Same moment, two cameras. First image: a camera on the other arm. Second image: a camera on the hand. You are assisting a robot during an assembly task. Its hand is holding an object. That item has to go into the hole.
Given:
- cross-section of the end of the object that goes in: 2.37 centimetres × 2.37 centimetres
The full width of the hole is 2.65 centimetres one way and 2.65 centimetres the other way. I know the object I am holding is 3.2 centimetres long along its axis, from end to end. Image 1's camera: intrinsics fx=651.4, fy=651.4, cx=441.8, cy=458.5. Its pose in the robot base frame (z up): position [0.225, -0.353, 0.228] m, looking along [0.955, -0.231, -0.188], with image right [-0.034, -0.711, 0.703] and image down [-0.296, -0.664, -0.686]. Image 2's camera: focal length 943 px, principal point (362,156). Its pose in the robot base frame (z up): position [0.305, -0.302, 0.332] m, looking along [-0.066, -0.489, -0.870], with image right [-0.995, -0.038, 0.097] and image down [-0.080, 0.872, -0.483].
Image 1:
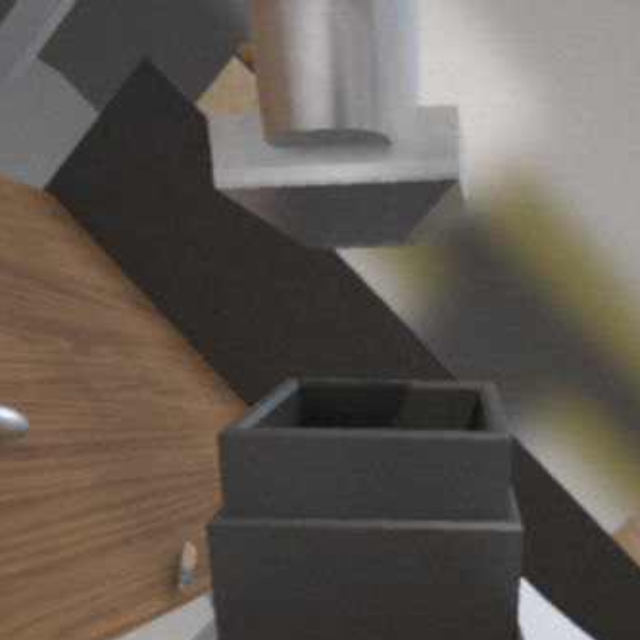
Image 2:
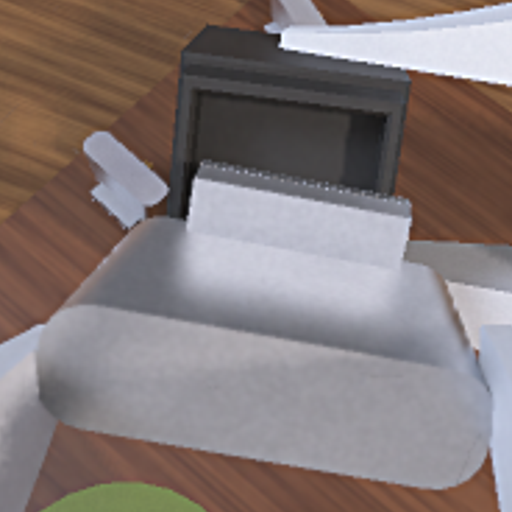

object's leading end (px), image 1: (362,245)
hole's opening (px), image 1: (379,401)
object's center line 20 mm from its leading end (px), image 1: (350,50)
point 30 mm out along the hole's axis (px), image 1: (375,143)
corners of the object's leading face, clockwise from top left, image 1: (302,244), (403,240), (414,246), (326,249)
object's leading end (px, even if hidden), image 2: (291,257)
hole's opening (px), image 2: (281,197)
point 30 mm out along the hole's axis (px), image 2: (270,278)
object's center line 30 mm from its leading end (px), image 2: (269,386)
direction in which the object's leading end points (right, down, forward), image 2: [0.00, -0.29, 0.96]
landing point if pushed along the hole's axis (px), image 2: (295,209)
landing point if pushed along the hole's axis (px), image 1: (365,405)

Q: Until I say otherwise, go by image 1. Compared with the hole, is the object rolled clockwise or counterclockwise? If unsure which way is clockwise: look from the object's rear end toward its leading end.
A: clockwise

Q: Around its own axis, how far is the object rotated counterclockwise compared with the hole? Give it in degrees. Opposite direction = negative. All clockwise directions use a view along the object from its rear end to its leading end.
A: -3

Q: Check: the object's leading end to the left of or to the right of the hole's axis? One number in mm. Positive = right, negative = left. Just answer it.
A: -2

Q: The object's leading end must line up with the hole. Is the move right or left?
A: right

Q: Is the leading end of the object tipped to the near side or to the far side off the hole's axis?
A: near side

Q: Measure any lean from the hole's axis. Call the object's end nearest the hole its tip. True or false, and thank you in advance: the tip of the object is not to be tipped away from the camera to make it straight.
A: False

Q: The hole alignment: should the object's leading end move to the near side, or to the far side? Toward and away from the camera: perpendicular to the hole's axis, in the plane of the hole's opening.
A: far side

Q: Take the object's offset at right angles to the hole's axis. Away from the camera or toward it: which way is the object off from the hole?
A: toward

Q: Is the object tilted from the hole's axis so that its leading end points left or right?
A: right

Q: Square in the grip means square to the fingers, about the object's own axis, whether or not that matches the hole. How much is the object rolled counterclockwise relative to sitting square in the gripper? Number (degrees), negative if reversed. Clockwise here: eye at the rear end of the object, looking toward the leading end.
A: -11

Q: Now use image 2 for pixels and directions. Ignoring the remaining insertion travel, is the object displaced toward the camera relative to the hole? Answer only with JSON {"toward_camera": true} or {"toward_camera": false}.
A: {"toward_camera": false}

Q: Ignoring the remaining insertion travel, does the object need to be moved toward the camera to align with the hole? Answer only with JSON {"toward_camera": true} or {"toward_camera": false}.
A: {"toward_camera": true}
